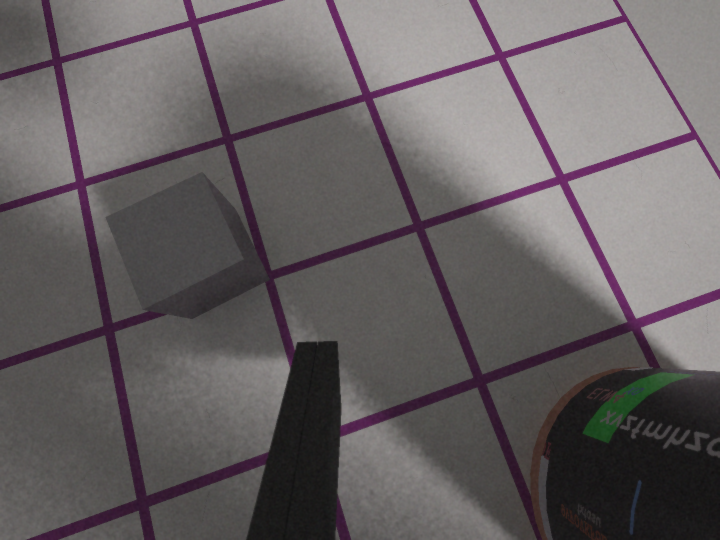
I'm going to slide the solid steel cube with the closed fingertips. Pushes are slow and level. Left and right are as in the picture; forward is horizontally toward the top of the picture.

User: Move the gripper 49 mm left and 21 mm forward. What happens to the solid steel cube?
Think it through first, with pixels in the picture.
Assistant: The push goes from (320, 376) to (126, 286).
In the picture, it goes mostly left.
The center of mass is at (196, 251). Projected to the push's height, it's at (183, 243).
The push's line passes below the center of mass.
Pushing left, below the center of mass, turns it clockwise.
Answer: It slides, and turns clockwise by about 40° (seen from above).

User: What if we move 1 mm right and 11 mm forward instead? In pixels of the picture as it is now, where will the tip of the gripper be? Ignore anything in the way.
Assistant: (326, 328)

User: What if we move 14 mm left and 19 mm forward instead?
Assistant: (265, 294)

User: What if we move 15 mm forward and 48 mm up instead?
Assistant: (277, 265)
